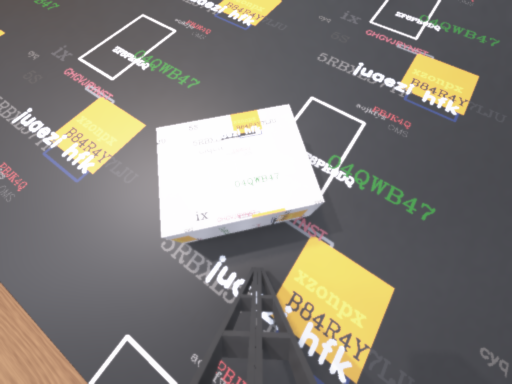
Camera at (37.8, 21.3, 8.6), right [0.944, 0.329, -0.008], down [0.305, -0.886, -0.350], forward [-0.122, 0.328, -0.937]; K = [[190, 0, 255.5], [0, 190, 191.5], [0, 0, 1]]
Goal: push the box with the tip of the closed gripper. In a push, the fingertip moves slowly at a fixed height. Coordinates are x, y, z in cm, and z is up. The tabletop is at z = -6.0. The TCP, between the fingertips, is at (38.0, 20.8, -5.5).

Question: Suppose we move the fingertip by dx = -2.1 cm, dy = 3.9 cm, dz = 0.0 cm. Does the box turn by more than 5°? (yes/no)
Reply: no

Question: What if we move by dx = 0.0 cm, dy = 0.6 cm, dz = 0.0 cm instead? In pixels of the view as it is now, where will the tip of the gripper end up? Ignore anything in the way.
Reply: (260, 262)

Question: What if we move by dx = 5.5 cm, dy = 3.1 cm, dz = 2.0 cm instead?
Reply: (360, 252)
